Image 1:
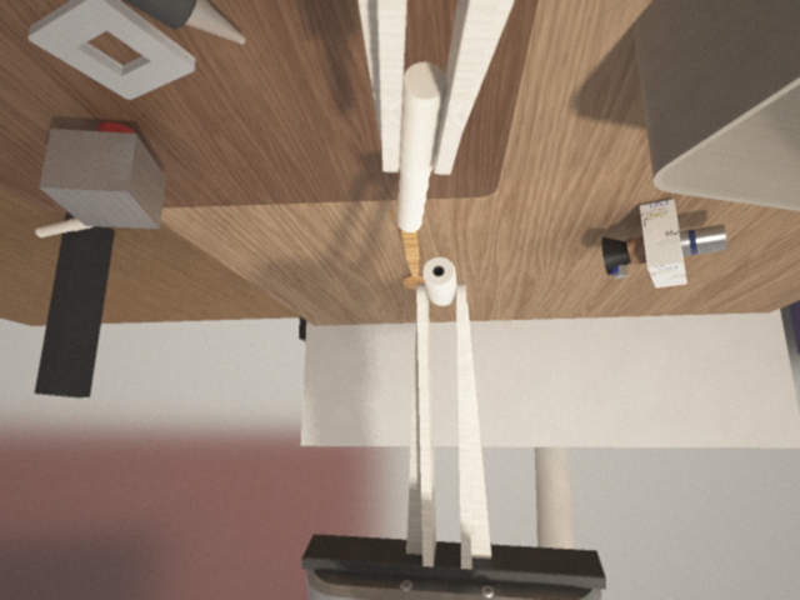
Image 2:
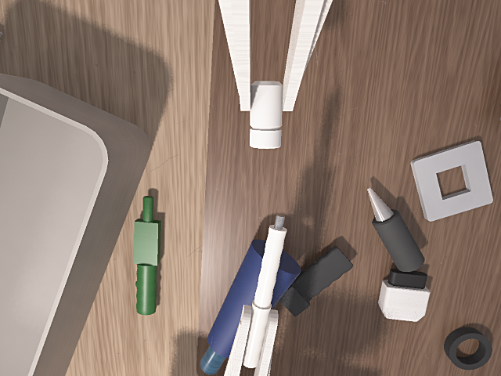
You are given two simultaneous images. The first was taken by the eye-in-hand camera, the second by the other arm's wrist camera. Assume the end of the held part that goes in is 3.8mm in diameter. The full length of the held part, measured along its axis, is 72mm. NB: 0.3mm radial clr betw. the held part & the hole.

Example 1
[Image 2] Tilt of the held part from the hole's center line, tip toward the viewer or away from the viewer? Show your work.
Tip at (280, 215)
50 mm back along its center line: (258, 320)
If it were straight, that would be at (276, 317)
The difference has a component of 5.8 px toward the viewer
At about 1.42 px/mm, that's 5.8 / 1.42 = 4.1 mm
Its tail end leans asin(4.1 / 50) = 5° that way, so its tip points away from the viewer
=> Away
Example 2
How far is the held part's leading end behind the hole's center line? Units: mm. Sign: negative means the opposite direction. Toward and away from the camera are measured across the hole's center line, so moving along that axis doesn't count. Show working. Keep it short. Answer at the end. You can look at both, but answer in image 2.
Image 2: tip at (280, 215), hole at (265, 146)
Image 1: tip at (408, 227), hole at (438, 271)
Let g be the gap along the axis, d the offset away from image 2's camera, and s the offset to the right in image 2
s ≈ 7.1 mm
In image 2 it looks 28.9 mm out along the axis: 0.99 g - 0.14 d = 28.9
In image 1 it looks 15.6 mm out along the axis: 0.38 g + 0.92 d + 0.12 s = 15.6
Solving: g = 29.7 mm, d = 3.8 mm
=> 3.8
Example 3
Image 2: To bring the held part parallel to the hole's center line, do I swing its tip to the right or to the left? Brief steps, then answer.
Tip at (280, 215)
50 mm back along its center line: (258, 320)
If it were straight, that would be at (276, 317)
The difference has a component of 18.3 px to the left
At about 2.19 px/mm, that's 18.3 / 2.19 = 8.4 mm
Its tail end leans asin(8.4 / 50) = 10° that way, so its tip points to the right
=> Left
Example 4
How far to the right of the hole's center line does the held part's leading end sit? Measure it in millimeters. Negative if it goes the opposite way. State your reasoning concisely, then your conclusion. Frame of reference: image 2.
Tip at (280, 215), hole at (265, 146)
Gap along the axis ≈ 29.7 mm
Pushed straight in, it lands at (283, 145)
Its miss has a component of 18.2 px to the right
Scale that way ≈ 2.55 px/mm
Offset = 18.2 / 2.55 = 7.1 mm
=> 7.1
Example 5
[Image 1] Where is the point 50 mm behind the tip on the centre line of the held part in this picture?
(418, 143)
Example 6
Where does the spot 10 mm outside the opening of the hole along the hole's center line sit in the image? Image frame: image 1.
(436, 260)
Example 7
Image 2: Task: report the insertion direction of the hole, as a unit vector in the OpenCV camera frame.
[0.01, -0.96, -0.27]
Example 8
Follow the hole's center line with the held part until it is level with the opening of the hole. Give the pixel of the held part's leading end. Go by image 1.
(418, 263)
